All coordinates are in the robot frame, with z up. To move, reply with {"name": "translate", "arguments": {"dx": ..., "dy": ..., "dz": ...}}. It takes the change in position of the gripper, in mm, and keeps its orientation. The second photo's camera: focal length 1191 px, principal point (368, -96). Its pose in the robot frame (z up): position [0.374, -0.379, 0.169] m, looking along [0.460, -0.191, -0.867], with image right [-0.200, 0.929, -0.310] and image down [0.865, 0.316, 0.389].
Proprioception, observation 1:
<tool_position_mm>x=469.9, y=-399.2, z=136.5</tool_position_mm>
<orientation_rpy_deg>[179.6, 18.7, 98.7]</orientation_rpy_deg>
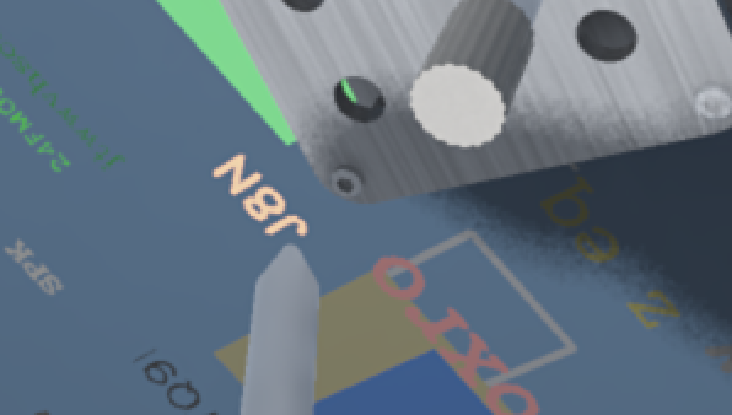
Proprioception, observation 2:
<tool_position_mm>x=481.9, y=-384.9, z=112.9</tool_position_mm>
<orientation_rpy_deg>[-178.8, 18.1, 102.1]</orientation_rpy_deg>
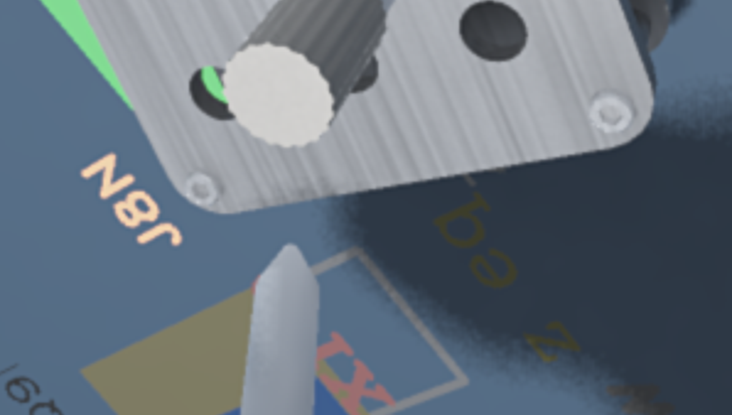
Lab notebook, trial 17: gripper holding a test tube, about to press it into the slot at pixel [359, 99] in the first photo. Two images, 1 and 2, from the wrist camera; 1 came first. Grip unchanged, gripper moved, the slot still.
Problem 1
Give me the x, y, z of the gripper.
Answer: x=481.9, y=-384.9, z=112.9
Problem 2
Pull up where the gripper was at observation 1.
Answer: x=469.9, y=-399.2, z=136.5
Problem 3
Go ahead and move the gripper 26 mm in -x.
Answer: {"name": "translate", "arguments": {"dx": -26.0, "dy": 0.0, "dz": 0.0}}
